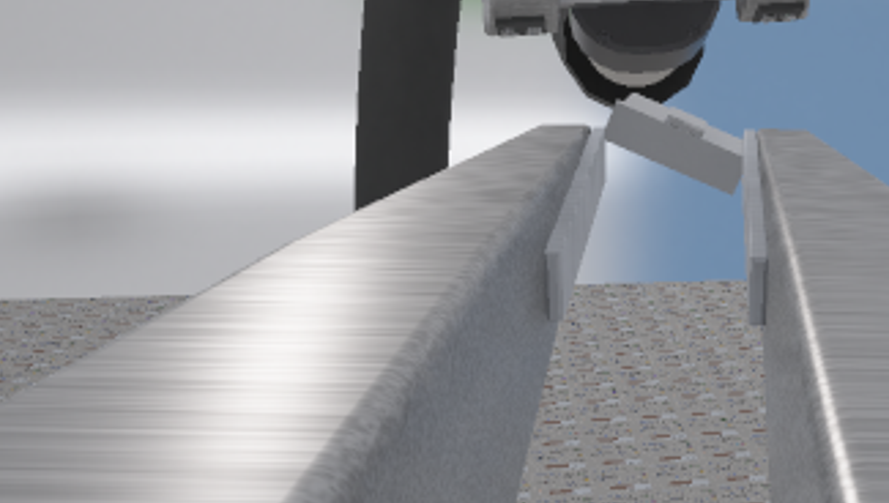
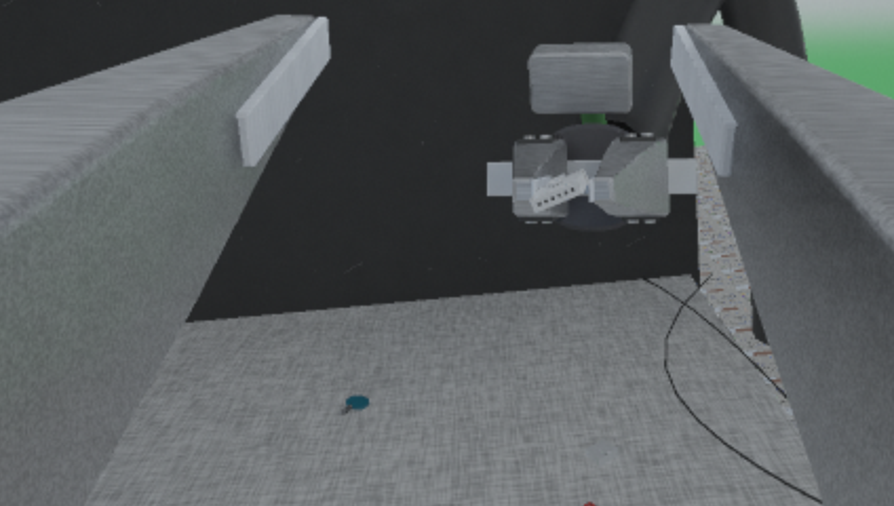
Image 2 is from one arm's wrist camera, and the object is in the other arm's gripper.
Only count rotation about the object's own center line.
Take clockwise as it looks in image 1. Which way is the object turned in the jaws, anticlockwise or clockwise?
Clockwise
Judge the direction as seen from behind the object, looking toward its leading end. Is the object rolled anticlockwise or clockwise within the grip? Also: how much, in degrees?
Clockwise, 22°
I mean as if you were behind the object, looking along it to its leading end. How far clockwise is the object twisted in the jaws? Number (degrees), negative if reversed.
+22
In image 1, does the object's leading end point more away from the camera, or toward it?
Away
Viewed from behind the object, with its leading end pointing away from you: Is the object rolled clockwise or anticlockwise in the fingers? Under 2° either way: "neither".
Clockwise
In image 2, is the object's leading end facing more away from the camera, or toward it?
Toward
